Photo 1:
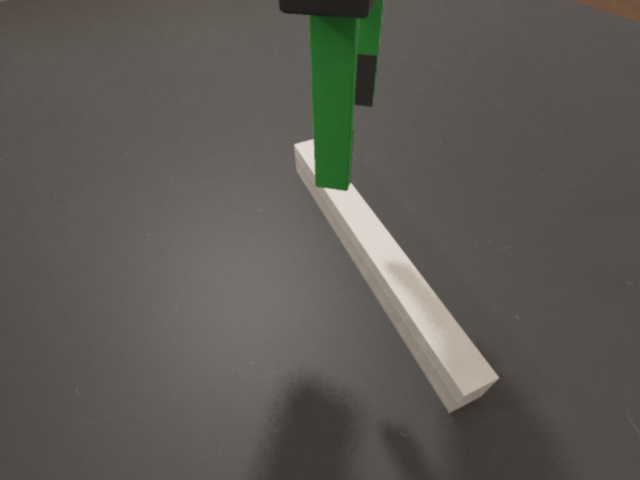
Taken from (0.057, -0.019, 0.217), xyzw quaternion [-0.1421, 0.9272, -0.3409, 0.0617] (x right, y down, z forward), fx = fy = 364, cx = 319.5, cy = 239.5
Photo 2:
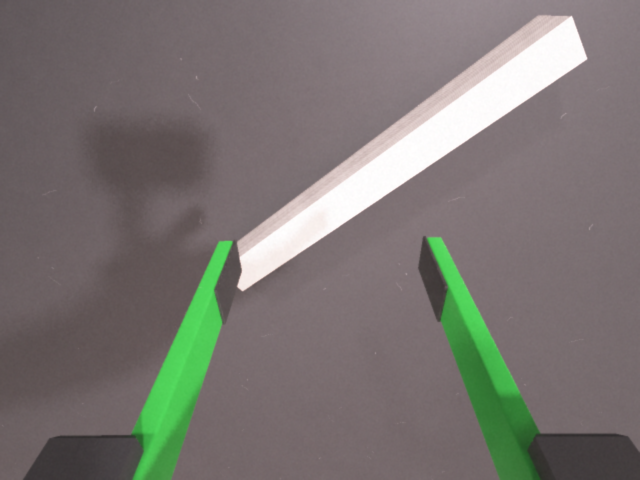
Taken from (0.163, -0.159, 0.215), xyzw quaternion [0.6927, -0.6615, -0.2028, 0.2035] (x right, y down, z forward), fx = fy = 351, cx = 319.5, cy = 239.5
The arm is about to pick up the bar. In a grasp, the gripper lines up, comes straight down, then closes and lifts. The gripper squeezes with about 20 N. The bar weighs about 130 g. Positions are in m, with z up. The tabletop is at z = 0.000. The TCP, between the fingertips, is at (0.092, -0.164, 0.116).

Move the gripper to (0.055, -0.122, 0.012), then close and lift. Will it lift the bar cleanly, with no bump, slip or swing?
No.

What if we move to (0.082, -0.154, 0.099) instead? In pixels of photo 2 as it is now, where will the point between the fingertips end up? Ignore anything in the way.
(303, 247)

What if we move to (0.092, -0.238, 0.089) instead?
(506, 223)

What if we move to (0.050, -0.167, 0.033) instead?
(328, 230)

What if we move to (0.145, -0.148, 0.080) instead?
(291, 66)
